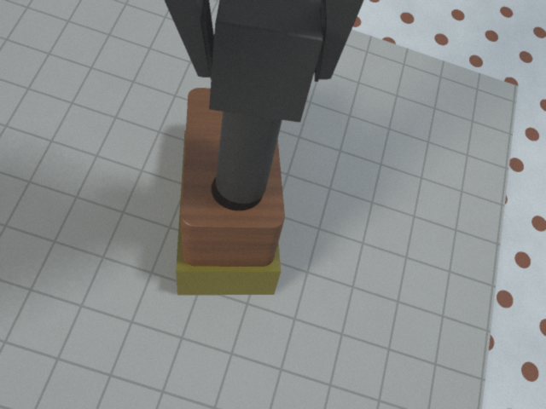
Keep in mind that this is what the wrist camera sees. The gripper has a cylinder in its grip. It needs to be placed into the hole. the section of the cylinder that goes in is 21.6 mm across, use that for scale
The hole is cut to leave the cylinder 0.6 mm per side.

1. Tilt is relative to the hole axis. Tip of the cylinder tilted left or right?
Left
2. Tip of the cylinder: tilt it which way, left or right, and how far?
2° to the right
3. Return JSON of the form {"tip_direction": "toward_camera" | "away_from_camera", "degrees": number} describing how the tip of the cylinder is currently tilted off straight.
{"tip_direction": "toward_camera", "degrees": 2}
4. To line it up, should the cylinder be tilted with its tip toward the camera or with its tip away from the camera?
Tilt it 2° with its tip away from the camera.
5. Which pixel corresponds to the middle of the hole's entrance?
(237, 189)
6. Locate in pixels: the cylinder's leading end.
(240, 186)
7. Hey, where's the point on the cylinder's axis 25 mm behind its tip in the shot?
(247, 145)
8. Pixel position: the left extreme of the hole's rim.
(211, 186)
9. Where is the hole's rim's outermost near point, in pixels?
(235, 210)
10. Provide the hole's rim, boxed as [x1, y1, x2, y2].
[211, 169, 263, 210]
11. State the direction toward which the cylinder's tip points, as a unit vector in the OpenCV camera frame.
[-0.16, 0.61, 0.78]
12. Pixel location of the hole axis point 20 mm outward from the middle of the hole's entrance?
(241, 158)
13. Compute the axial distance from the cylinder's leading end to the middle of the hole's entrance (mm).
2.2 mm
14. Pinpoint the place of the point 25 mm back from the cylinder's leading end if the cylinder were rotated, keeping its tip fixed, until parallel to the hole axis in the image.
(245, 146)
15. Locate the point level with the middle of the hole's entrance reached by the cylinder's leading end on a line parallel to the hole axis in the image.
(240, 189)
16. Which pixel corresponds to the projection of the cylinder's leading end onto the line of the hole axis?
(238, 186)
